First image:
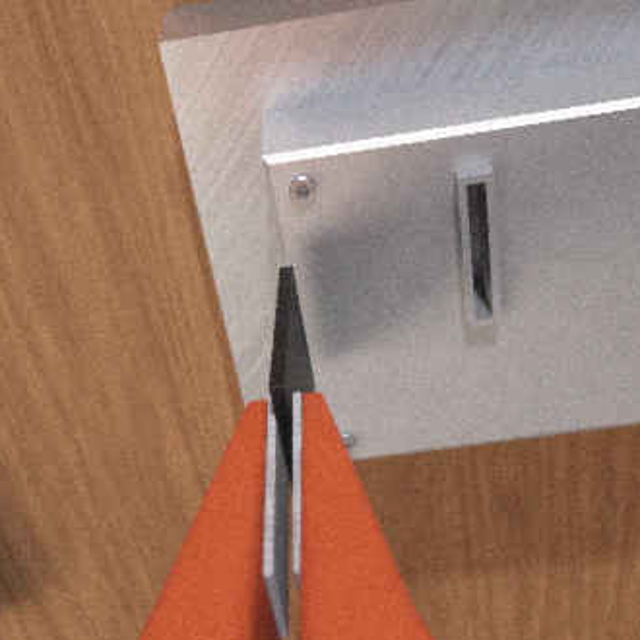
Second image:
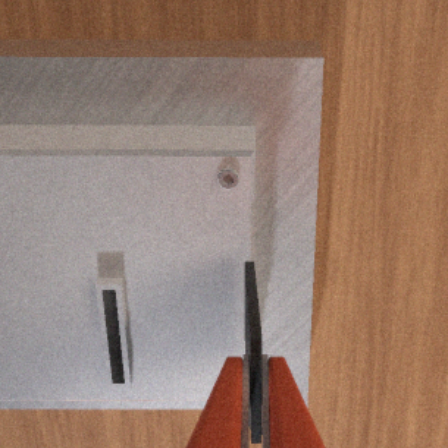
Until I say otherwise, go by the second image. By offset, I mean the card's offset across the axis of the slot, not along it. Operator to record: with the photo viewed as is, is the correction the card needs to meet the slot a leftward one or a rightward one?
Leftward

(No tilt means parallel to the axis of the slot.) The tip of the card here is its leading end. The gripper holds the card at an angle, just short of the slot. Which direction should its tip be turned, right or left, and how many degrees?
Right, 3 degrees

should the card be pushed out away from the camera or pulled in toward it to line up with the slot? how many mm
pushed out away from the camera, 13.3 mm

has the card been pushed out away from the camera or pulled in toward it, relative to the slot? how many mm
pulled in toward the camera, 13.3 mm

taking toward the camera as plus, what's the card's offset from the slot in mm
+13.3 mm
